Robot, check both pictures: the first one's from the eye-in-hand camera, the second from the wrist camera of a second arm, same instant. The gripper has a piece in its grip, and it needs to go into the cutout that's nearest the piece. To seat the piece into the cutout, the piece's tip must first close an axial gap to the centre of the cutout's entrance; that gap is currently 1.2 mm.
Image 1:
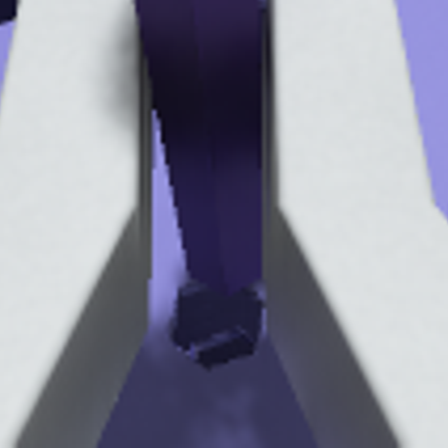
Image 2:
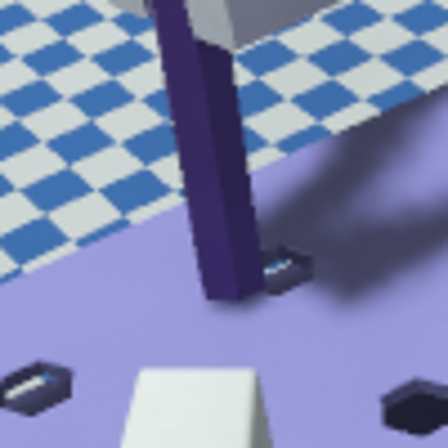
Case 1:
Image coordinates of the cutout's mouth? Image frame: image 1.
[216, 319]

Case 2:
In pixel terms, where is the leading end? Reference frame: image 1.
[226, 254]

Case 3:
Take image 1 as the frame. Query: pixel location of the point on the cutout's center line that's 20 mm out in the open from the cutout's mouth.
[195, 236]

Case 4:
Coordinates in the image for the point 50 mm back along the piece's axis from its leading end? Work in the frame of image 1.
[203, 36]

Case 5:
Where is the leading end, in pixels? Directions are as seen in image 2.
[233, 283]

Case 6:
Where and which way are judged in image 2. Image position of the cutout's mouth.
[277, 270]

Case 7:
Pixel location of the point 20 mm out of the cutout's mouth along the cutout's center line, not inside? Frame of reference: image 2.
[248, 129]

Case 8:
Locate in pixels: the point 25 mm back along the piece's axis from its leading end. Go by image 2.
[201, 88]

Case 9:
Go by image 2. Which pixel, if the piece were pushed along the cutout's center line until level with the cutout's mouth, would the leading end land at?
[234, 291]

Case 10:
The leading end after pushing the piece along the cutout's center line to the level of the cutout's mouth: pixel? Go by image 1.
[227, 259]

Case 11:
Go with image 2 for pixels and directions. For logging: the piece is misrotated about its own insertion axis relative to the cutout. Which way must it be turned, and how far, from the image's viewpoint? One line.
clockwise 11 degrees

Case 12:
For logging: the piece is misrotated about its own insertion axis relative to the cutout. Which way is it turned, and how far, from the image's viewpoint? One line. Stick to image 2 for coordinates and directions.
counterclockwise 11 degrees

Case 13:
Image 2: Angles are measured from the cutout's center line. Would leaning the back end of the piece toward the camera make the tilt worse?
No

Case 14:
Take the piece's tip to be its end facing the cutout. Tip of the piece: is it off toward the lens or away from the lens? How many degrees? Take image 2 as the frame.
Toward the lens, 6°

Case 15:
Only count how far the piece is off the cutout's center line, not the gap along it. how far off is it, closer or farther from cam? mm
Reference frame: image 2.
closer, 2 mm

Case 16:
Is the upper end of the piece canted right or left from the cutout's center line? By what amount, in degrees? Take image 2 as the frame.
Right, 3°

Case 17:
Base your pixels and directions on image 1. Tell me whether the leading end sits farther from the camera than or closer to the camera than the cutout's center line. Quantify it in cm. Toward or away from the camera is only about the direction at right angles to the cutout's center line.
Farther, 0.6 cm

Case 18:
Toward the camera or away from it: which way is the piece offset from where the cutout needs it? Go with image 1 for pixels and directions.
Away
